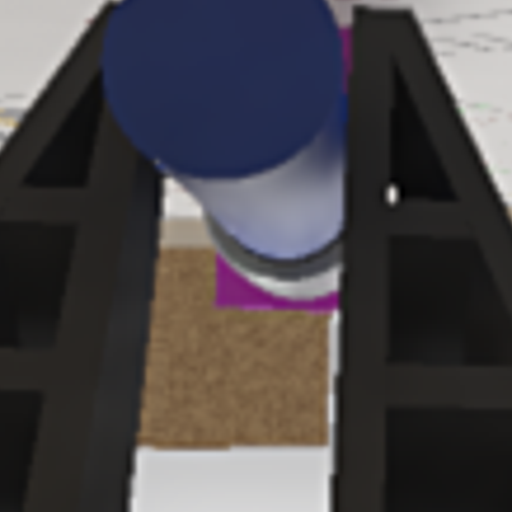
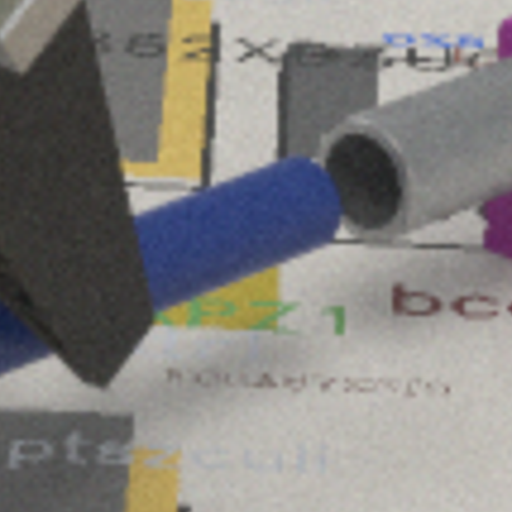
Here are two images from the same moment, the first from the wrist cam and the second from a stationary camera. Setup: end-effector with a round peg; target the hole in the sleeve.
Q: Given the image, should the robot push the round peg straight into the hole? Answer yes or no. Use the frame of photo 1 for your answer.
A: Yes. It's lined up and straight, so slide it straight in.
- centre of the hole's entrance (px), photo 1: (287, 198)
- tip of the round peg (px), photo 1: (284, 189)
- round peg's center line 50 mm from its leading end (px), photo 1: (247, 113)
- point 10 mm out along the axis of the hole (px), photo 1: (282, 188)
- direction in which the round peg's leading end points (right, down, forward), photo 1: [-0.01, 0.18, 0.98]
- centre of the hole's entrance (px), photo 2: (363, 181)
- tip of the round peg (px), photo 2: (305, 202)
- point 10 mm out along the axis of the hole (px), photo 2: (308, 202)
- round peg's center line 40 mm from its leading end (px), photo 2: (70, 293)
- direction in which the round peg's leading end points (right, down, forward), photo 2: [0.62, -0.29, 0.73]
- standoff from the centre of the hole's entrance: 1.04 cm
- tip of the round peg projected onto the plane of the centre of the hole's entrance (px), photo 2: (361, 180)
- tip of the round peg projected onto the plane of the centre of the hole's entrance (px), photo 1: (289, 199)
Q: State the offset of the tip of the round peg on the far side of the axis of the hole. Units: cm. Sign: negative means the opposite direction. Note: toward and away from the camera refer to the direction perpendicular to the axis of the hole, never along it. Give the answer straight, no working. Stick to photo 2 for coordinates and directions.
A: 0.01
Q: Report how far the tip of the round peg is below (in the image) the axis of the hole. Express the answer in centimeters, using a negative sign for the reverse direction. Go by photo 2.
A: -0.02
